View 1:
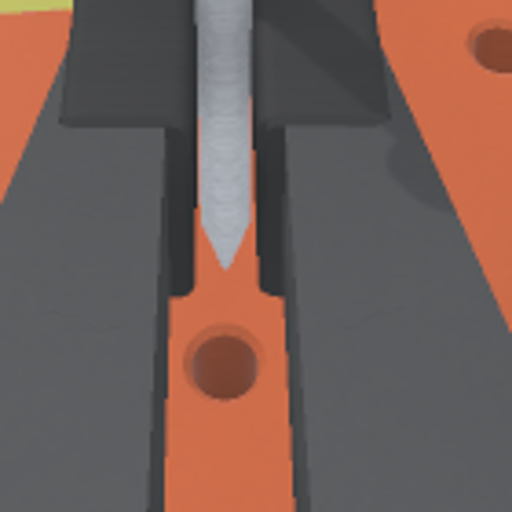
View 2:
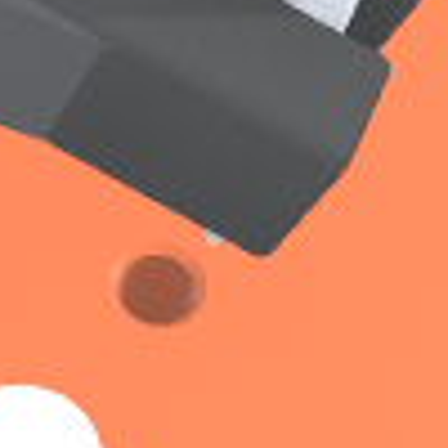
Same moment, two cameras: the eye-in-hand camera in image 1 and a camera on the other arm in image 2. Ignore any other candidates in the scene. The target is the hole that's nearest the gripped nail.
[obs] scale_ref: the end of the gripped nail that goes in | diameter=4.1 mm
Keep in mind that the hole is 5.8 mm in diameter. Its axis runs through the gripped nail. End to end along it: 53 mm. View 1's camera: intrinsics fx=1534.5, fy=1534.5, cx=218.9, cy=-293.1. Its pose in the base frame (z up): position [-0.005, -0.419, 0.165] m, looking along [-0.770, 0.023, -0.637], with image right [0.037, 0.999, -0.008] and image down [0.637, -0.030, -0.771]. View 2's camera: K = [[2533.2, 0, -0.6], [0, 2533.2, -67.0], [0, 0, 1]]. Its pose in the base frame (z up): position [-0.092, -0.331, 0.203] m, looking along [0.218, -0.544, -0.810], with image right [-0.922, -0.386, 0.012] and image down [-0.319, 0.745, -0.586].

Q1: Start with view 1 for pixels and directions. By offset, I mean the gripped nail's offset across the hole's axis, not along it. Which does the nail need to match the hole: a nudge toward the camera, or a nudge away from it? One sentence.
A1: It needs a nudge toward the camera.

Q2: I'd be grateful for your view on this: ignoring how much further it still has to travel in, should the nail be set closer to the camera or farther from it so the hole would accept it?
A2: closer

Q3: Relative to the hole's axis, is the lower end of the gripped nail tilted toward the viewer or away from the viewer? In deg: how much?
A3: 7° toward

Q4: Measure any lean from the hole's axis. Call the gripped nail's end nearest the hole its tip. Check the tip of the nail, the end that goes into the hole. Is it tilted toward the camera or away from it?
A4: Toward the camera
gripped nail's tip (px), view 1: (225, 265)
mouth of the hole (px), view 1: (224, 363)
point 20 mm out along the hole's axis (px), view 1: (223, 234)
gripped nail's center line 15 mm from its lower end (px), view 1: (224, 142)
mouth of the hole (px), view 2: (157, 284)
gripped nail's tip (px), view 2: (212, 242)
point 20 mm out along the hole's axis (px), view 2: (176, 142)
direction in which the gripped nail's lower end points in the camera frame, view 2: [-0.12, 0.54, 0.83]
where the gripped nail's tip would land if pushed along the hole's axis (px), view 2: (202, 305)
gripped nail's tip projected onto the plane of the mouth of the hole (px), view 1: (226, 323)
